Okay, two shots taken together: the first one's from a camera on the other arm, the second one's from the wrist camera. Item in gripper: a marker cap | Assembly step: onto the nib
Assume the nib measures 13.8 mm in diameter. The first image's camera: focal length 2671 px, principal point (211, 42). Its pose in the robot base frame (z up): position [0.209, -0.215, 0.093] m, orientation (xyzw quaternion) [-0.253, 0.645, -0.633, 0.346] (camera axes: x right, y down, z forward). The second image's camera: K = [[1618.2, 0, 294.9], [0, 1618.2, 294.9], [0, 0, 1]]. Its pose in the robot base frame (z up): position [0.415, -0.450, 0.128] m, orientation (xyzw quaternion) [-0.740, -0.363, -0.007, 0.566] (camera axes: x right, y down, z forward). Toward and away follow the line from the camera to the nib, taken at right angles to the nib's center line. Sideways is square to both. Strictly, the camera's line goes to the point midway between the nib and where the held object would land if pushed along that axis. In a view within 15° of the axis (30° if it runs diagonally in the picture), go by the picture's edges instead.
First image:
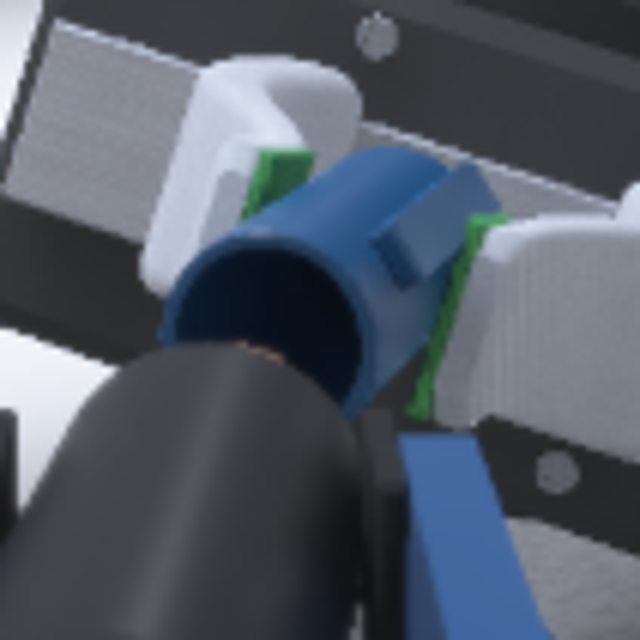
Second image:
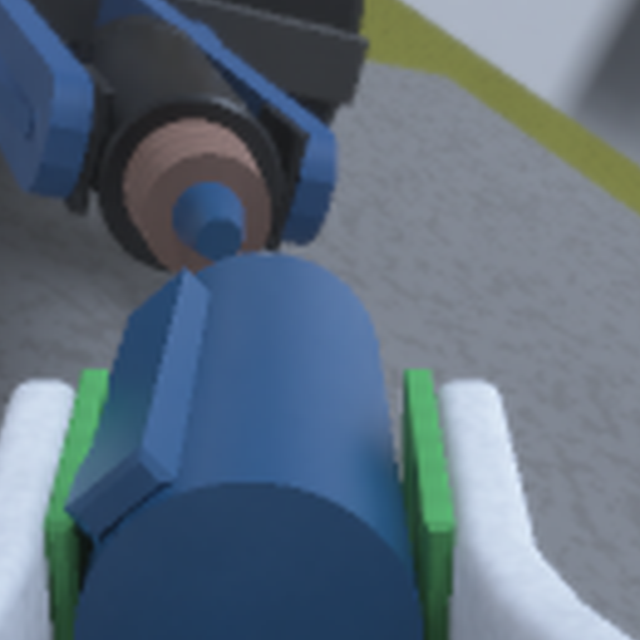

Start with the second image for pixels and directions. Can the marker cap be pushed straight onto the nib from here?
Not yet. Tilt the marker cap's back end 9° to the right and 6° away from the viewer, pivoting on its leading end. Shift the marker cap 1.3 mm to the right and 2.1 mm toward the viewer. Then push it straight on.
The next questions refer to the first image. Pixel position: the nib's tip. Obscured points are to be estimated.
(242, 403)
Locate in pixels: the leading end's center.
(267, 342)
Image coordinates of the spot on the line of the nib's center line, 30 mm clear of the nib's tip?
(277, 298)
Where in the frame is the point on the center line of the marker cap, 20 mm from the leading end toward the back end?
(330, 290)
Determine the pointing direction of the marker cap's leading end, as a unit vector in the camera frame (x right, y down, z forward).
[-0.28, 0.11, -0.95]
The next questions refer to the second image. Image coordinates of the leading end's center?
(264, 362)
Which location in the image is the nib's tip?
(219, 240)
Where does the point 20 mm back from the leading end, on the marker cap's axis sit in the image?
(259, 462)
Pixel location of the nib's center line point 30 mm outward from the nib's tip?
(277, 350)
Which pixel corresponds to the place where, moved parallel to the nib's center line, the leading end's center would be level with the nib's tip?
(217, 266)
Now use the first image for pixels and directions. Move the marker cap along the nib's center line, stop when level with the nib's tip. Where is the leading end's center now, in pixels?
(236, 438)
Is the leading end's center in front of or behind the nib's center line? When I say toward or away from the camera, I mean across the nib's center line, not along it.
Behind
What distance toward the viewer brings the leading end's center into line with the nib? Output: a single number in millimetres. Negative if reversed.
2.5
